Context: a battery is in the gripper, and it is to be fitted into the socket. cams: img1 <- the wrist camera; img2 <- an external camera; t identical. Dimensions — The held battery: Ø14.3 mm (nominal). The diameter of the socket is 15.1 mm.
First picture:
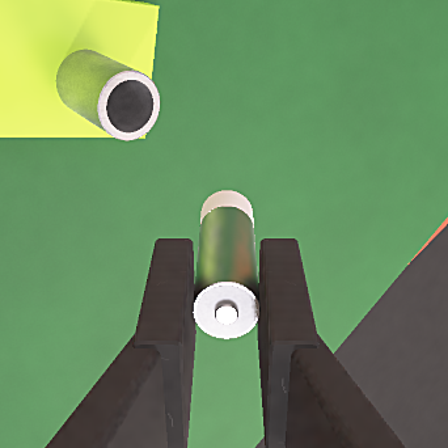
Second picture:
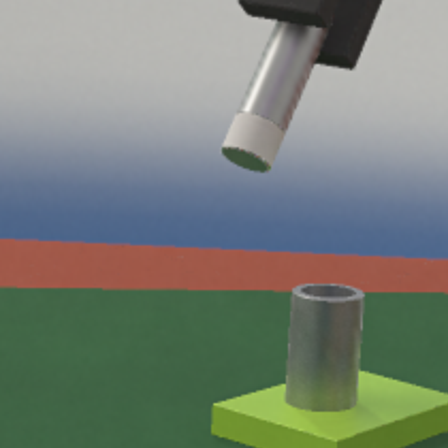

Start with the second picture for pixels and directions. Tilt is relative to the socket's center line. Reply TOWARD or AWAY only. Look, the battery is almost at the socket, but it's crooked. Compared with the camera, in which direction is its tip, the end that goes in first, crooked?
TOWARD
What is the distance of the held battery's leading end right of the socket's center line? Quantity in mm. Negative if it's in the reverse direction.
-24.7
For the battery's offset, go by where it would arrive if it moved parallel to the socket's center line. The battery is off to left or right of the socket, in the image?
Left
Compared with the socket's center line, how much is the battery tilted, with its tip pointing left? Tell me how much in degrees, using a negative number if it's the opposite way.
17
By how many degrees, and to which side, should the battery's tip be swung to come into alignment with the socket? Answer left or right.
17 degrees, right
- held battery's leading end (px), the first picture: [226, 214]
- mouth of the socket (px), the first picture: [130, 106]
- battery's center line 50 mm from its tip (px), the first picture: [226, 311]
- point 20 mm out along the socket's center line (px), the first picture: [164, 125]
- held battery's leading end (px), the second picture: [245, 160]
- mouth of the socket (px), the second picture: [328, 291]
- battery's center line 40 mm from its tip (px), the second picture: [298, 36]
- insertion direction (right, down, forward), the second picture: [-0.09, 0.98, 0.18]
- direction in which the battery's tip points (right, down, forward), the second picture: [-0.30, 0.88, -0.37]
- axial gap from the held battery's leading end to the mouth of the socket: 34.7 mm
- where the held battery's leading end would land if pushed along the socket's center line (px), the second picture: [237, 284]
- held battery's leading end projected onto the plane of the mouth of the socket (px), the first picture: [165, 173]
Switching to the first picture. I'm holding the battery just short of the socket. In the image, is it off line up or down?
down
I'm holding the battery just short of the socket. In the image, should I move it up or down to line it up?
up
